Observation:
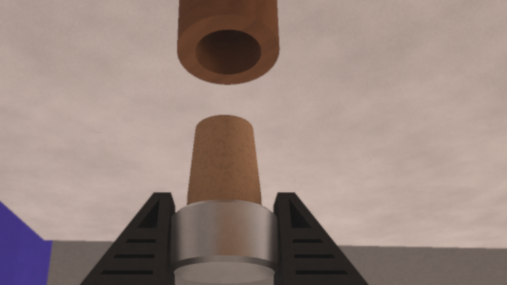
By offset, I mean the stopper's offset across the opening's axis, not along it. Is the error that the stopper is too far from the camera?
No
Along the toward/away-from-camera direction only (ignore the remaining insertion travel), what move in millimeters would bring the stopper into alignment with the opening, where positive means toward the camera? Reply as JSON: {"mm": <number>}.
{"mm": -1.9}
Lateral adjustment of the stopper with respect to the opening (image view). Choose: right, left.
Right
